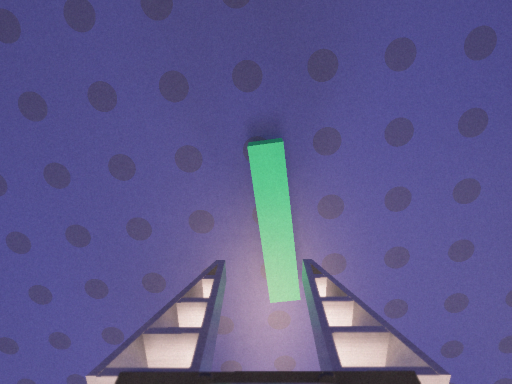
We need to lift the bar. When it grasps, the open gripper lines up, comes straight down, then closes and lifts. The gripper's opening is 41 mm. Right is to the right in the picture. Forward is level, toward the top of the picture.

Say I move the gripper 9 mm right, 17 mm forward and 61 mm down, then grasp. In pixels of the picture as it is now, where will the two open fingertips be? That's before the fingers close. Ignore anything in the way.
(246, 201) and (304, 200)

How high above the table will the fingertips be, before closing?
10 mm

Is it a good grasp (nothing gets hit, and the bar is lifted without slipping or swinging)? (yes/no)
yes

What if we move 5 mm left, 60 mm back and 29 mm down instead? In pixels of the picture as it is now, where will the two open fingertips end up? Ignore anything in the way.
(225, 322) and (285, 321)

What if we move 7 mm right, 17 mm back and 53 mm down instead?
(244, 249) and (301, 248)

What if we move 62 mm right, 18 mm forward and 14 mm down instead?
(338, 229) and (412, 228)

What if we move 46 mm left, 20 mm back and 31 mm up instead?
(121, 344) and (209, 344)
